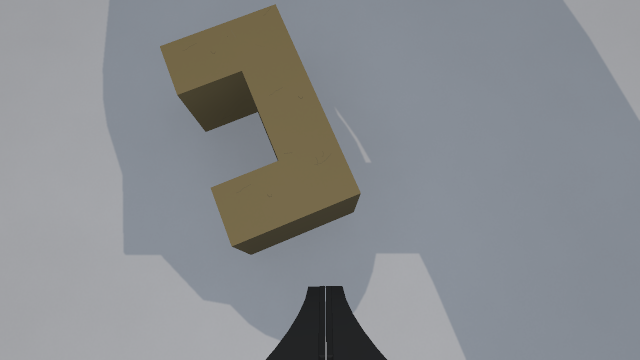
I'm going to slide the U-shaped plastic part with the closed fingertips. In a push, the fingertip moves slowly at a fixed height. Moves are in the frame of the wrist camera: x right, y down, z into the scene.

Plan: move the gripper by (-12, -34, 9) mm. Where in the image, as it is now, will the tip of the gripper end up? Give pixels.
(289, 188)

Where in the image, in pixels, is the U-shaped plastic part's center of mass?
(271, 131)

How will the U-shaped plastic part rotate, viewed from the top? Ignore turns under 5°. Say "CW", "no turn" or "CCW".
no turn
